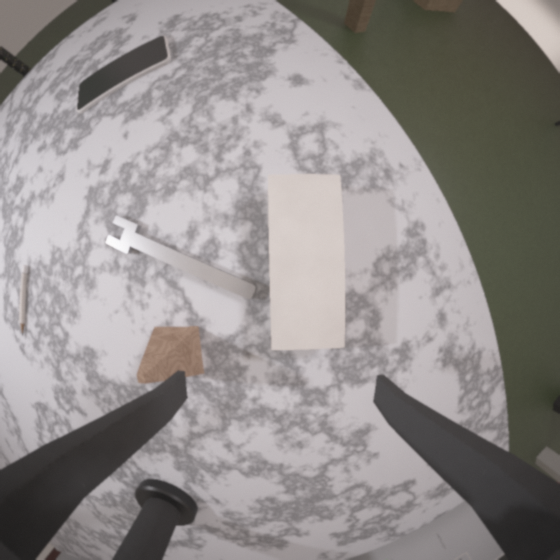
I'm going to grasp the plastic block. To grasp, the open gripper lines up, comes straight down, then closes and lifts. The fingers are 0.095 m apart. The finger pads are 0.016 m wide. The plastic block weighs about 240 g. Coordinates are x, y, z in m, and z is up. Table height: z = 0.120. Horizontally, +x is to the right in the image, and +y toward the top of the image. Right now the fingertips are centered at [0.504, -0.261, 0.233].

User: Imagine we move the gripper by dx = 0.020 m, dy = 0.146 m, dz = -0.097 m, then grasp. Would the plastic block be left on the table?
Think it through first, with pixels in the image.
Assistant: Open fingertips: [250, 169] and [358, 173]
Their height above the table: 0.016 m
Way in: clear.
Between the pads: nothing. They close 0.002 m to the side of it.
Answer: Yes.

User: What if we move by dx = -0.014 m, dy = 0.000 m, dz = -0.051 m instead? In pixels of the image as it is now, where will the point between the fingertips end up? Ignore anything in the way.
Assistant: [261, 357]

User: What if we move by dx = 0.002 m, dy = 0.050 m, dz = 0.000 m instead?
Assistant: [284, 288]

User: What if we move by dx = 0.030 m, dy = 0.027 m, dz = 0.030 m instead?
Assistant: [364, 360]

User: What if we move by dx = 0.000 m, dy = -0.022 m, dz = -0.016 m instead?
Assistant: [280, 413]

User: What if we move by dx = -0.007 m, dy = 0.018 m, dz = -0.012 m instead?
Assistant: [266, 349]

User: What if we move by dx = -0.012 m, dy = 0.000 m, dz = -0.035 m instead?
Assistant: [261, 366]

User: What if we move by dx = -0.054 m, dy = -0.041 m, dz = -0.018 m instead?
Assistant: [194, 430]

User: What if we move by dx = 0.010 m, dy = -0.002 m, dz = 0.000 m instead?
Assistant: [300, 396]
